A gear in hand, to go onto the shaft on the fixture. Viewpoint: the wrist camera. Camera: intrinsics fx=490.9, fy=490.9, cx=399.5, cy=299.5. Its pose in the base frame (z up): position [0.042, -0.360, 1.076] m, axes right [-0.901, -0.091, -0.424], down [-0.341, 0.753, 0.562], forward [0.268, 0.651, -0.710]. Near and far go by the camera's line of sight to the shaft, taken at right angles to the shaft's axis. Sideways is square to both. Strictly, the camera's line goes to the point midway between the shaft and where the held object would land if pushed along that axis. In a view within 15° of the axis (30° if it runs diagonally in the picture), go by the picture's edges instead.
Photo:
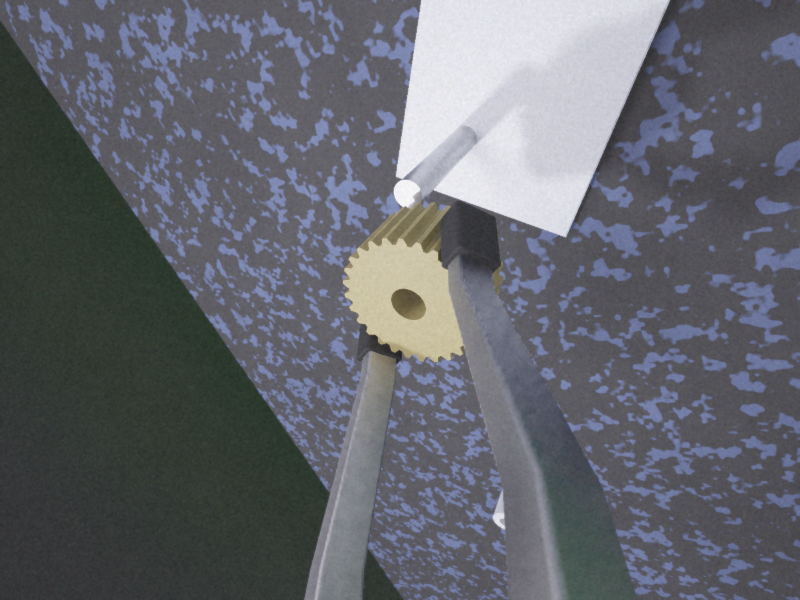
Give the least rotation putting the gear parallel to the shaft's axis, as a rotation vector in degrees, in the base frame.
[0, 0, 0]
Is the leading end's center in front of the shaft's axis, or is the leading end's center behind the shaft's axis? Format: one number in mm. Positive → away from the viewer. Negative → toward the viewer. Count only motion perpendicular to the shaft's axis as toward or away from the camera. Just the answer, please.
5.1
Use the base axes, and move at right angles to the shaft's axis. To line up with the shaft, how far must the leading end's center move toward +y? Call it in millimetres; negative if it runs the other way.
-14.7
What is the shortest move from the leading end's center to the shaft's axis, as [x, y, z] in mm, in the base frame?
[17.6, -14.7, 0.0]
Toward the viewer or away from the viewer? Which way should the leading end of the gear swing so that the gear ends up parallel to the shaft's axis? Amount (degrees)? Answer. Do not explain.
0°
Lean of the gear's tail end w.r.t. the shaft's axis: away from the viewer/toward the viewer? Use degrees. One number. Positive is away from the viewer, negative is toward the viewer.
0
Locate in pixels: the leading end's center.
(437,264)
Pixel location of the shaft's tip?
(408,194)
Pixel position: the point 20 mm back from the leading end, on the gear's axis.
(412,298)
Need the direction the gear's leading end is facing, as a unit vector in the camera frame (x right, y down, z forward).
[0.42, -0.56, 0.71]
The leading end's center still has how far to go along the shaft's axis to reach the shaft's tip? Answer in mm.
11.8 mm
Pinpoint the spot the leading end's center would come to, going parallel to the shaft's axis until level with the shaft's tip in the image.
(449,247)
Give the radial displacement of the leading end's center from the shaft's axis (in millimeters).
23.0 mm
